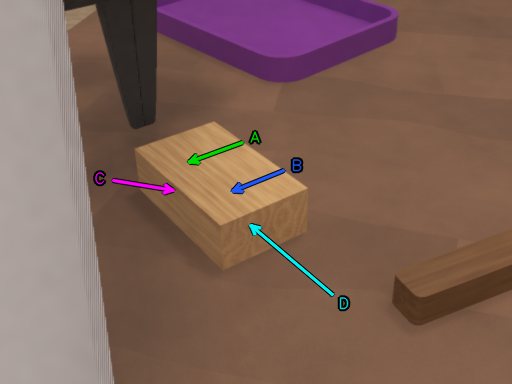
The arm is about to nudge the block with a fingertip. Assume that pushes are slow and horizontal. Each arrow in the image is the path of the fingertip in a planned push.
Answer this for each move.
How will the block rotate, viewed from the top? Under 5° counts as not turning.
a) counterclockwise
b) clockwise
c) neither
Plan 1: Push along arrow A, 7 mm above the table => a
